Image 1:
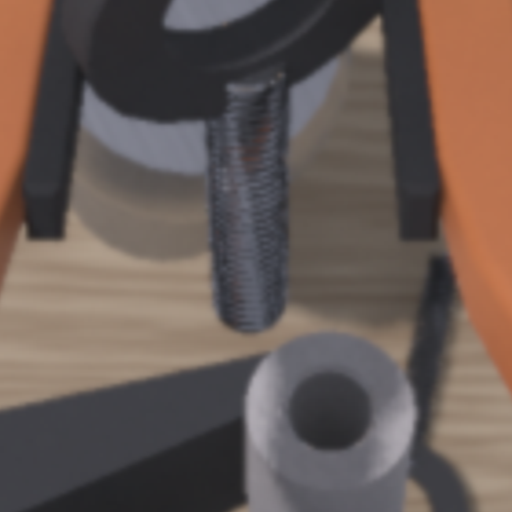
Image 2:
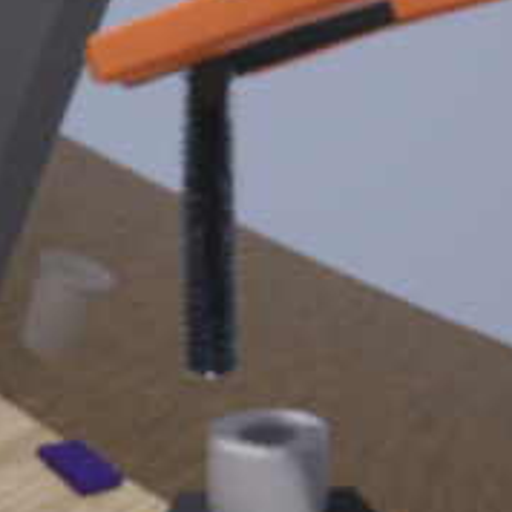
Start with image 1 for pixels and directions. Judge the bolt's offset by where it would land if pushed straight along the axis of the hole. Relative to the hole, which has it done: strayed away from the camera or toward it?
away
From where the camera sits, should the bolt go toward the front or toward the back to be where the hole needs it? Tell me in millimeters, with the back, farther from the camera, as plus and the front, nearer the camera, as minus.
-4.0 mm
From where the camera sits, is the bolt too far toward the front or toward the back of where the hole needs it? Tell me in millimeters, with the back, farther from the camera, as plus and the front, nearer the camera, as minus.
+4.0 mm
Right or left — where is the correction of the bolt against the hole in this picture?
Right
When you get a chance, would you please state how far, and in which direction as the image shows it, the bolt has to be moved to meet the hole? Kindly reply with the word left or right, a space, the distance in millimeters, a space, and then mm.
right 6.4 mm
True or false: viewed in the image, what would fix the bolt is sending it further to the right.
True
